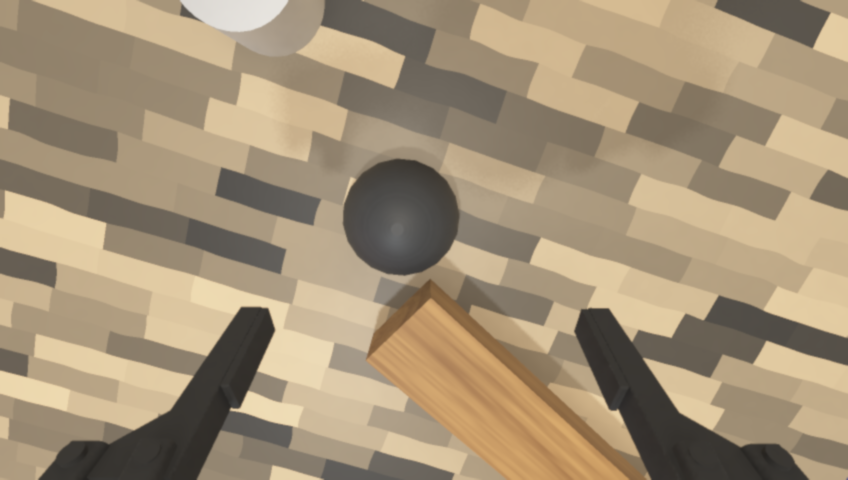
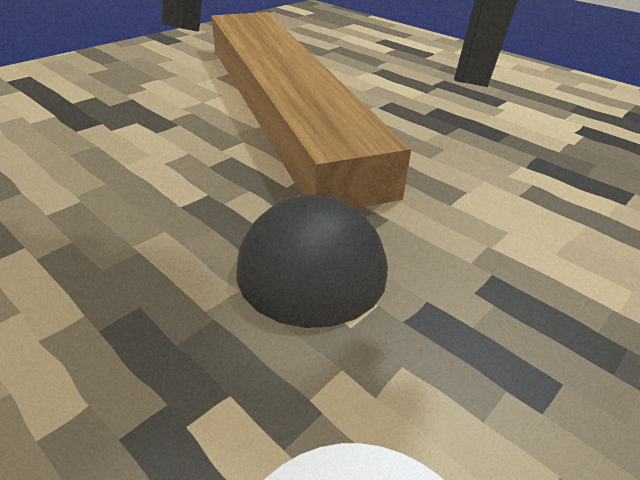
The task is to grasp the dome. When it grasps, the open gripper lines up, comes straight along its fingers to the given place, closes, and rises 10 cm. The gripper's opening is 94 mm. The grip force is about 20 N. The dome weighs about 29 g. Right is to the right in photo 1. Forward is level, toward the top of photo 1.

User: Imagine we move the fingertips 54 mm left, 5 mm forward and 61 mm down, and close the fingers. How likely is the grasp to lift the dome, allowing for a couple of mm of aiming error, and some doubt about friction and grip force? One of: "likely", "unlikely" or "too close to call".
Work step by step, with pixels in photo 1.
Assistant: Open fingertips: (211, 251) and (410, 252)
Their height above the table: 13 mm
Way in: a finger hits the dome at (410, 257).
Answer: unlikely
